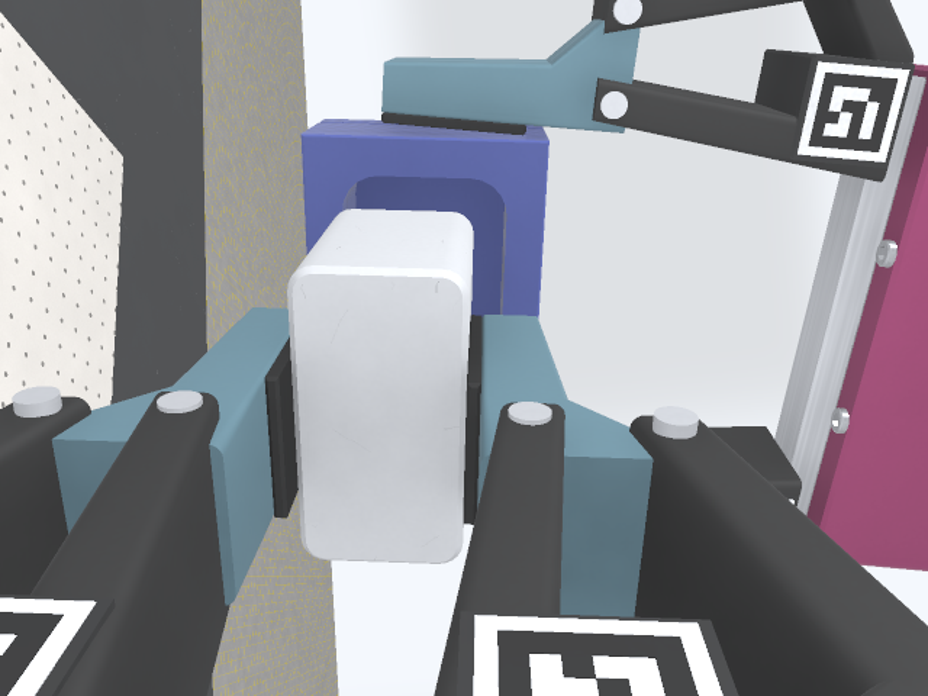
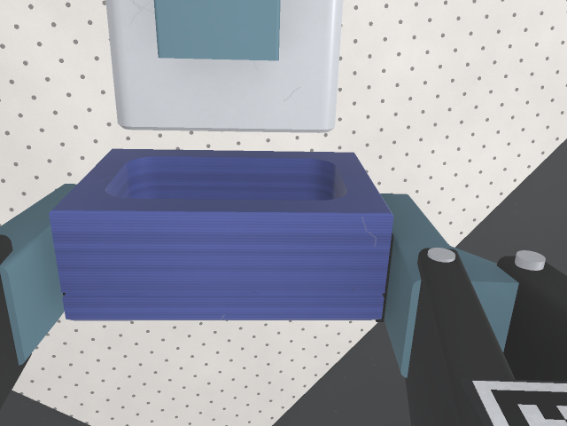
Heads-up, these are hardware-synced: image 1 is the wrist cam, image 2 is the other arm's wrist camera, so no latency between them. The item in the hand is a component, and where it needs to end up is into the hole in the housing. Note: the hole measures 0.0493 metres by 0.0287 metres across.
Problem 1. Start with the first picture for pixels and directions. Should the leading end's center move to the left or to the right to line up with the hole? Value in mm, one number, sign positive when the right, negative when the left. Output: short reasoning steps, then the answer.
Leading end at x=403, y=336, hole at x=423, y=313
Gap along the axis ≈ 11.8 mm
Pushed straight in, it lands at x=409, y=313
Its miss has a component of 14.0 px to the left
Scale that way ≈ 5.5 px/mm
Offset = 14.0 / 5.5 = 2.5 mm
So: 2.5

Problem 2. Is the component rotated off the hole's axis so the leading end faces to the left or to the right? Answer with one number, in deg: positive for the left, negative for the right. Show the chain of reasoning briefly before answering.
Leading end at x=403, y=336
30 mm back along its center line: x=382, y=414
If it were straight, that would be at x=382, y=414
The difference has a component of 0.0 px to the right
At about 7.38 px/mm, that's 0.0 / 7.38 = 0.0 mm
Its tail end leans asin(0.0 / 30) = 0° that way
So: 0

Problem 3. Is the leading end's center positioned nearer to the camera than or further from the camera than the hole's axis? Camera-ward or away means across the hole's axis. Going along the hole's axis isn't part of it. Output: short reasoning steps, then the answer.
The first picture: leading end at x=403, y=336, hole at x=423, y=313
The second picture: leading end at x=229, y=119, hole at x=230, y=175
Let g be the gap along the axis, d the offset away from the first picture's camera, and s the offset to the right in the first picture
s ≈ -2.6 mm
In the first picture it looks 4.5 mm out along the axis: 0.34 g + 0.94 d + 0.02 s = 4.5
In the second picture it looks 12.1 mm out along the axis: 0.95 g + 0.08 d - 0.3 s = 12.1
Solving: g = 11.9 mm, d = 0.5 mm
So: further
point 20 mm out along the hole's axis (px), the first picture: x=415, y=354
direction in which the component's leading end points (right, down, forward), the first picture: [0.03, -0.37, 0.93]
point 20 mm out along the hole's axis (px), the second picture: x=229, y=83
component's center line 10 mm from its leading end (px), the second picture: x=229, y=72
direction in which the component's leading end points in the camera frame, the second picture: [-0.03, 0.92, 0.38]
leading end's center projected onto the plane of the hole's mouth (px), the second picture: x=230, y=172

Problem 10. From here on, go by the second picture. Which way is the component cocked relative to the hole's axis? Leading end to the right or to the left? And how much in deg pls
0°
